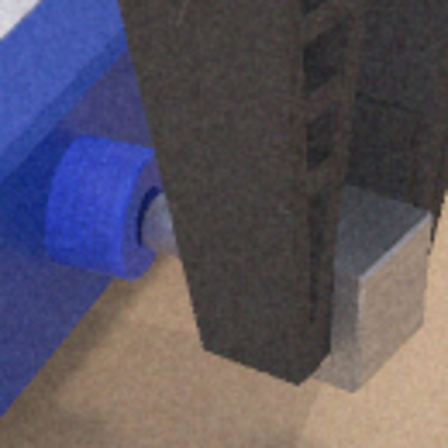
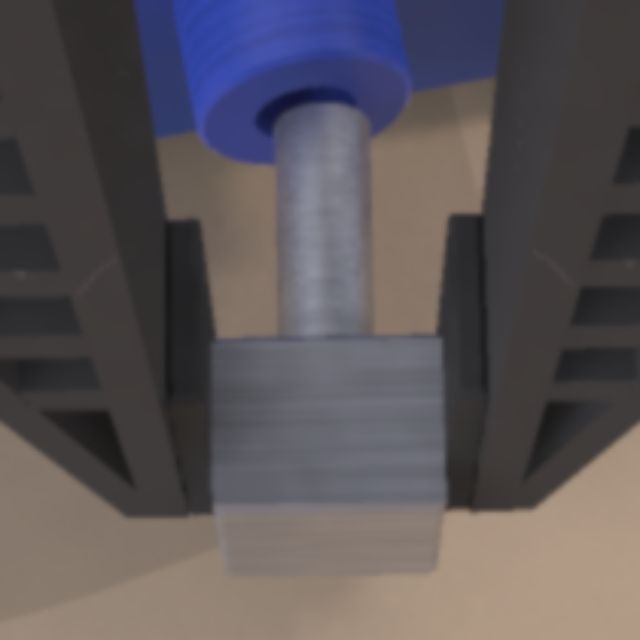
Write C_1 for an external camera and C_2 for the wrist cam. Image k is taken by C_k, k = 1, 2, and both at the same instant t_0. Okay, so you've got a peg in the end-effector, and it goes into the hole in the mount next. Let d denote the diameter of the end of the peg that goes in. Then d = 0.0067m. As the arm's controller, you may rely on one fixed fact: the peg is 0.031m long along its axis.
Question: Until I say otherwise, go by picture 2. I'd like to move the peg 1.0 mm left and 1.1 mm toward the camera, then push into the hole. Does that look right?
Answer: Not yet. Tilt the peg's back end 10 deg right, pivoting on its leading end. Then make that move, and push it straight in.
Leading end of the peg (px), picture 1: (157, 220)
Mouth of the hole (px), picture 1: (148, 216)
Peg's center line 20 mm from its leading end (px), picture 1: (309, 273)
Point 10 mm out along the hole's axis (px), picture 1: (229, 235)
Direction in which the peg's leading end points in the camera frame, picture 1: [-0.78, -0.32, 0.54]
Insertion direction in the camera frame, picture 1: [-0.88, -0.24, 0.42]
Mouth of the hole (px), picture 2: (305, 113)
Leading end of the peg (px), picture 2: (322, 127)
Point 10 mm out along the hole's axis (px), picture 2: (332, 245)
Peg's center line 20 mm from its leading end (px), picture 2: (327, 397)
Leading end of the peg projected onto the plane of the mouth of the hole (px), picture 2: (320, 117)
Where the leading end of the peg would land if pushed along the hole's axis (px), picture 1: (152, 219)
